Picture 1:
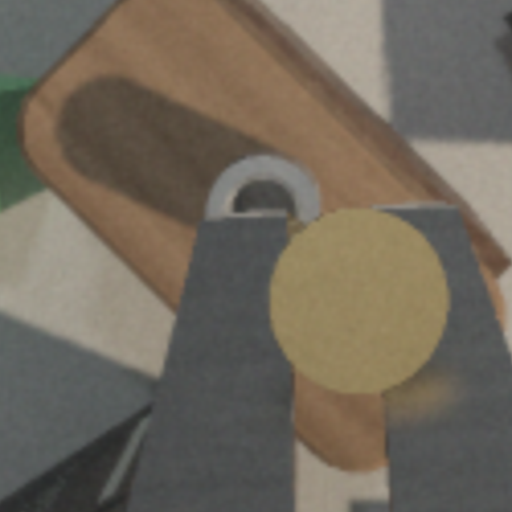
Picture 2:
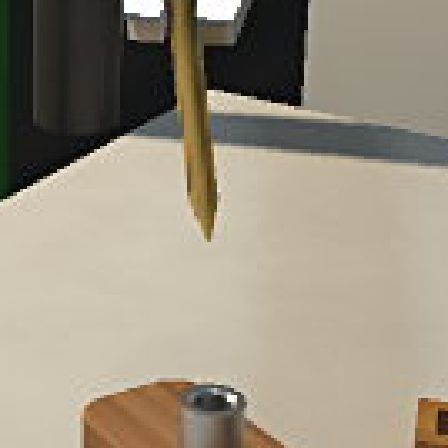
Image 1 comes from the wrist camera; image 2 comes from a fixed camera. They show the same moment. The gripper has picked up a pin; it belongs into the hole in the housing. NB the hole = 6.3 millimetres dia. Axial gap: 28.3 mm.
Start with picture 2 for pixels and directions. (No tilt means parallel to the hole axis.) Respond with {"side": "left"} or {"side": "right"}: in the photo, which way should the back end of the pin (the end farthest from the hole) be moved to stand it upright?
{"side": "right"}
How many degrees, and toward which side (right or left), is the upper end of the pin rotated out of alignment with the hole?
8.1° to the left
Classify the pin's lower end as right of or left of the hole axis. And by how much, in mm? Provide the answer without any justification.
1.8 mm left
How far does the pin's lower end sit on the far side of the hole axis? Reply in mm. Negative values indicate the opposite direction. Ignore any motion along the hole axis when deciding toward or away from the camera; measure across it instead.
-0.5
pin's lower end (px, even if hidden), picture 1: (270, 236)
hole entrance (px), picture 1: (263, 213)
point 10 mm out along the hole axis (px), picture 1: (258, 223)
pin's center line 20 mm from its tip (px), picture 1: (299, 257)
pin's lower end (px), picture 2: (208, 240)
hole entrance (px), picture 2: (212, 399)
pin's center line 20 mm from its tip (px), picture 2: (194, 121)
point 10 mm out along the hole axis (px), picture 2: (215, 344)
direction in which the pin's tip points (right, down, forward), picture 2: [0.17, 0.94, 0.29]
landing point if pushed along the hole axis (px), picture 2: (201, 400)
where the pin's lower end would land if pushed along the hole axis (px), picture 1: (281, 206)
